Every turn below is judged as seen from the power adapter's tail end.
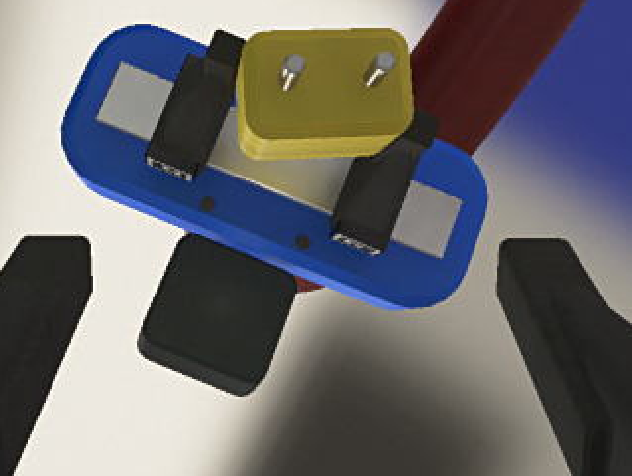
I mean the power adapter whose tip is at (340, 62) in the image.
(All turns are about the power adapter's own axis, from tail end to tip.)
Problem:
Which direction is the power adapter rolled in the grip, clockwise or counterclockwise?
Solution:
Clockwise
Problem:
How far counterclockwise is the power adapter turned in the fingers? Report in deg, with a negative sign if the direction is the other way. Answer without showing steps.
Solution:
-25
